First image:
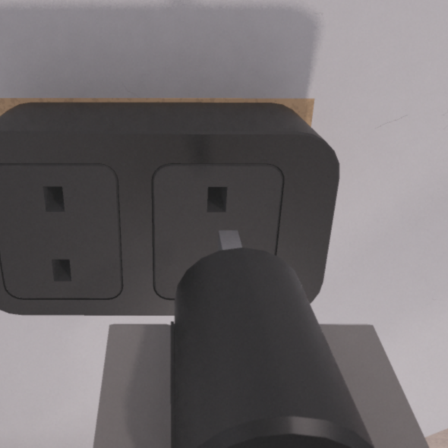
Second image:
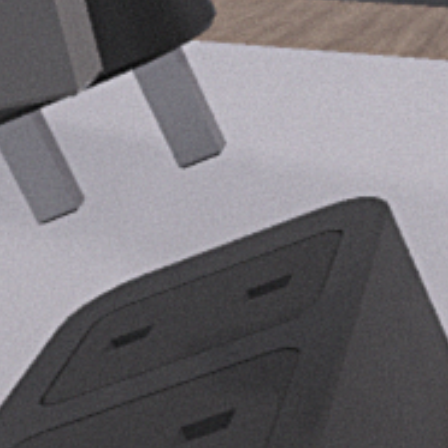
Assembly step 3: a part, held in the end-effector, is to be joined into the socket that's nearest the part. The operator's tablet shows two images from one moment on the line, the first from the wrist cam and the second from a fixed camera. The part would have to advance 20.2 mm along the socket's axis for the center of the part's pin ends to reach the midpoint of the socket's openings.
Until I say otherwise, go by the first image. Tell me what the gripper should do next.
It's lined up and straight, so push it straight in.
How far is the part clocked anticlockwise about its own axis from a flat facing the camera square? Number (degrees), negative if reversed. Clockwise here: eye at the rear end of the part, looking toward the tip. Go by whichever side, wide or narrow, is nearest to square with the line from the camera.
-11
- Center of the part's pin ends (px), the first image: (224, 284)
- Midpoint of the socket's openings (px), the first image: (215, 236)
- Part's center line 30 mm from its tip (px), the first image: (247, 405)
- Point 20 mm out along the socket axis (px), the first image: (224, 284)
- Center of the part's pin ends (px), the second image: (133, 186)
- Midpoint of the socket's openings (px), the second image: (196, 313)
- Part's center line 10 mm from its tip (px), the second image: (100, 121)
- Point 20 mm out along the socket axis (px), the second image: (133, 188)
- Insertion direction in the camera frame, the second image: [0.40, 0.87, 0.29]
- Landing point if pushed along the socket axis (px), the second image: (196, 313)
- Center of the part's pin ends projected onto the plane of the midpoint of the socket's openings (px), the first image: (215, 236)
